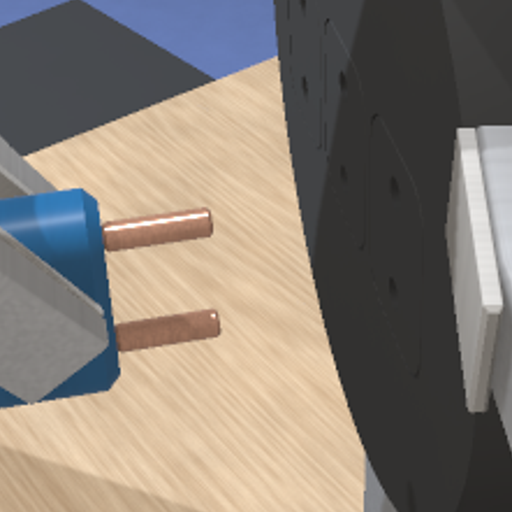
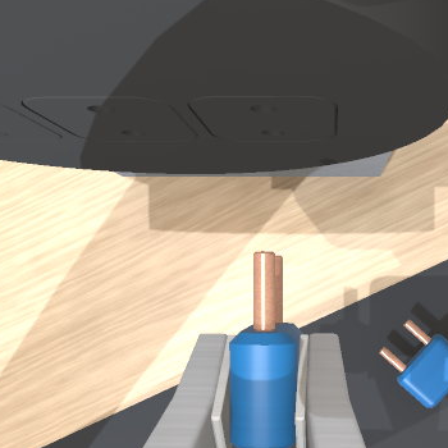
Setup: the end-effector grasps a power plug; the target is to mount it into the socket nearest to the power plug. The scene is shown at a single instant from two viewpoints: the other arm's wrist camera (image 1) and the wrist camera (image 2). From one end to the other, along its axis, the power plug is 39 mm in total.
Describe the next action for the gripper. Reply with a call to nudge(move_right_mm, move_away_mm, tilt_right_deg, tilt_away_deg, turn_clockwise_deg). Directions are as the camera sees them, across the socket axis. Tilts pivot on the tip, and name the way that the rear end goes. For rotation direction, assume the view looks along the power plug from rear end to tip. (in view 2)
nudge(0.0, 0.0, 0, 0, 0)
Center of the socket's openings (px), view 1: (394, 245)
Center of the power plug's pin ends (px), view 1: (215, 273)
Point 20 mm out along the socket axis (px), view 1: (265, 265)
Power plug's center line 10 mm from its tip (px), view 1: (148, 283)
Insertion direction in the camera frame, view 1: [0.98, -0.13, 0.14]
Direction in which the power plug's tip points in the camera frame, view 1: [0.98, -0.13, 0.14]
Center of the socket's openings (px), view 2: (268, 121)
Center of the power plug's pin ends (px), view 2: (269, 253)
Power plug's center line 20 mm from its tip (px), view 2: (269, 347)
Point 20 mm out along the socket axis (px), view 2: (269, 217)
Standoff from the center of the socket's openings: 27.5 mm
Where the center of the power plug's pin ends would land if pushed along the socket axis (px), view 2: (268, 121)
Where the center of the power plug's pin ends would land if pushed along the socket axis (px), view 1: (394, 245)
